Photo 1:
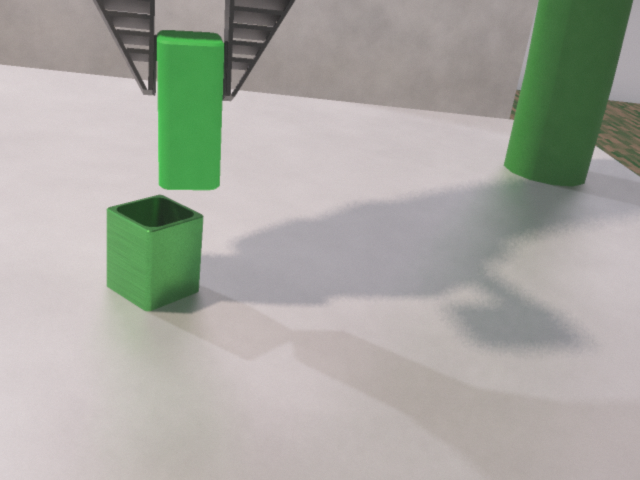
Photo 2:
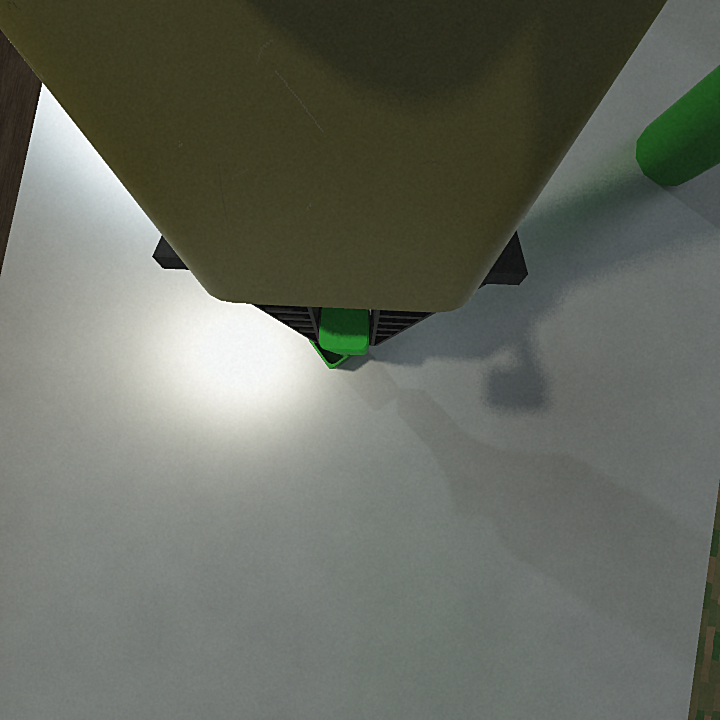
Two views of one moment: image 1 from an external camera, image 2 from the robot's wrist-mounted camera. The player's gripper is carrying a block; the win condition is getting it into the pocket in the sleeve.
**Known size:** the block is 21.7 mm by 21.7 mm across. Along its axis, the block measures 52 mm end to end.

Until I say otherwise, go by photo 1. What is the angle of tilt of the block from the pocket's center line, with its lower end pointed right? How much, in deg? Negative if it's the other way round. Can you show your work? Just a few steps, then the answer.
Lower end at (188, 179)
50 mm back along its center line: (190, 41)
If it were straight, that would be at (196, 41)
The difference has a component of 5.9 px left
At about 3.02 px/mm, that's 5.9 / 3.02 = 2.0 mm
Its tail end leans asin(2.0 / 50) = 2° that way, so its lower end points right
Final answer: +2
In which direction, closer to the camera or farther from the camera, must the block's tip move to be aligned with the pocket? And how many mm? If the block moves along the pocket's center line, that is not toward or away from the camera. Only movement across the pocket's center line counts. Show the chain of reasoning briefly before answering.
Lower end at (188, 179), pocket at (155, 211)
Gap along the axis ≈ 11.9 mm
Pushed straight in, it lands at (187, 209)
Its miss has a component of 3.5 px farther from the camera
Scale that way ≈ 1.05 px/mm
Offset = 3.5 / 1.05 = 3.3 mm
Final answer: 3.3 mm closer
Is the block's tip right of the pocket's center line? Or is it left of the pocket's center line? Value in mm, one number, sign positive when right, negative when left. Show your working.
Lower end at (188, 179), pocket at (155, 211)
Gap along the axis ≈ 11.9 mm
Pushed straight in, it lands at (187, 209)
Its miss has a component of 31.5 px right
Scale that way ≈ 2.76 px/mm
Offset = 31.5 / 2.76 = 11.4 mm
Final answer: +11.4
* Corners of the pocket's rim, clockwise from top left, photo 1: (111, 208), (160, 195), (199, 215), (150, 229)
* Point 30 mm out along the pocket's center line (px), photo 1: (158, 132)
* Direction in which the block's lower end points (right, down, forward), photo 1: [-0.09, 0.90, 0.43]
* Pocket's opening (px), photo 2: (334, 343)
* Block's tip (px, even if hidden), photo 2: (351, 337)
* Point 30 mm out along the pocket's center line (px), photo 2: (329, 338)
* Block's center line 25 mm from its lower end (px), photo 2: (348, 332)
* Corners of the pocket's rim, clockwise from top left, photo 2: (310, 339), (338, 319), (358, 346), (330, 366)
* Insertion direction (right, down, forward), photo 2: [-0.01, 0.03, 1.00]
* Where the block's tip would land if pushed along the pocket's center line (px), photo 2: (352, 339)
